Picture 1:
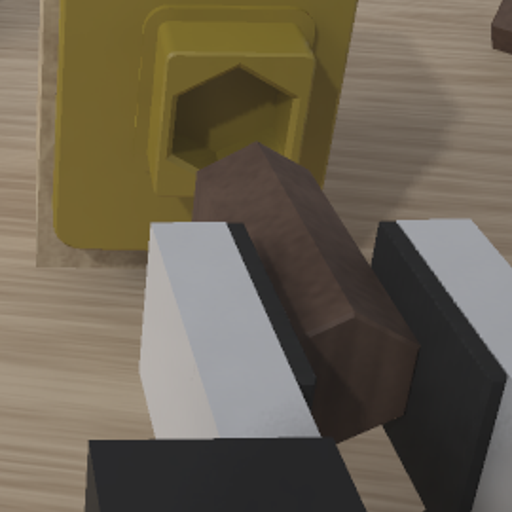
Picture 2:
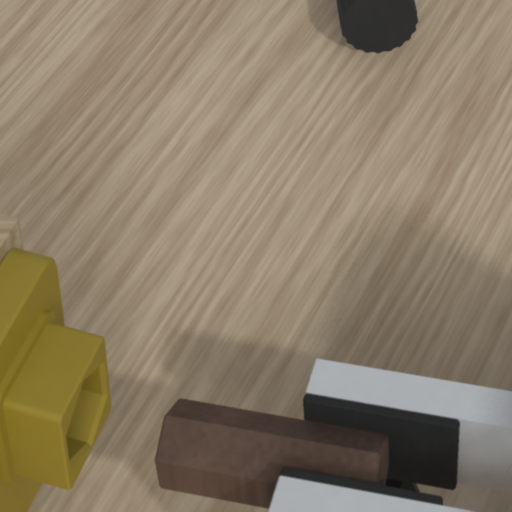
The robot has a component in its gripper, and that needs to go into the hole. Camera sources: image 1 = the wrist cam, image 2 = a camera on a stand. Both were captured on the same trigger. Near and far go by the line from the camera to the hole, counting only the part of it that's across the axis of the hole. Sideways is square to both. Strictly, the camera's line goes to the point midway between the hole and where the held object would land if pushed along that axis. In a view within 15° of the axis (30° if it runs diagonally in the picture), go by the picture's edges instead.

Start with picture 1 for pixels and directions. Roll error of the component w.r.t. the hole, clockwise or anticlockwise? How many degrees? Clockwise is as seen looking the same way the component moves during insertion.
0°

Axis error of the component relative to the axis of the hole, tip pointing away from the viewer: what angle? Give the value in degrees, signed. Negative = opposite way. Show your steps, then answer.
If it were straight, the component would be seen about 33° from end-on
It's seen about 31° from end-on
Its back end leans 33 - 31 = 2° toward the viewer, so its tip points away from the viewer
Final answer: 2

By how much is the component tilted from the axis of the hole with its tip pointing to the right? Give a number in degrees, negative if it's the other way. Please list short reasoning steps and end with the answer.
Tip at (248, 198)
30 mm back along its center line: (314, 329)
If it were straight, that would be at (293, 345)
The difference has a component of 24.6 px to the right
At about 9.69 px/mm, that's 24.6 / 9.69 = 2.5 mm
Its back end leans asin(2.5 / 30) = 5° that way, so its tip points to the left
Final answer: -5

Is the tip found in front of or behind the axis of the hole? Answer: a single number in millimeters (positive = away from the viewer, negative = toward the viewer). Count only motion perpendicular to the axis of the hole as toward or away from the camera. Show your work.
Picture 1: tip at (248, 198), hole at (232, 129)
Picture 2: tip at (168, 442), hole at (87, 414)
Let g be the gap along the axis, d the offset away from picture 1's camera, and s the offset to the right in picture 1
s ≈ -0.6 mm
In picture 1 it looks 9.1 mm out along the axis: 0.5 g + 0.87 d = 9.1
In picture 2 it looks 15.5 mm out along the axis: 0.96 g + 0.28 d + 0.06 s = 15.5
Solving: g = 15.8 mm, d = 1.4 mm
Final answer: 1.4
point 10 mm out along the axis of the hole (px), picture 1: (243, 165)
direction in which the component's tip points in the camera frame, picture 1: [-0.02, -0.47, 0.88]
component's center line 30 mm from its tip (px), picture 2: (328, 471)
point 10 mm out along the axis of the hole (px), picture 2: (138, 428)
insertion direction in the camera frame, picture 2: [-0.95, -0.24, 0.19]
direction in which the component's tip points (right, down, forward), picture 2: [-0.97, -0.14, 0.20]
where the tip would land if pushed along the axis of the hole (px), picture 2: (88, 419)
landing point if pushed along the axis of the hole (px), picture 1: (230, 139)

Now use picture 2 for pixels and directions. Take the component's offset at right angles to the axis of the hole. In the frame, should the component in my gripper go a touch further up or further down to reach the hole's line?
up

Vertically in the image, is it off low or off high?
Low
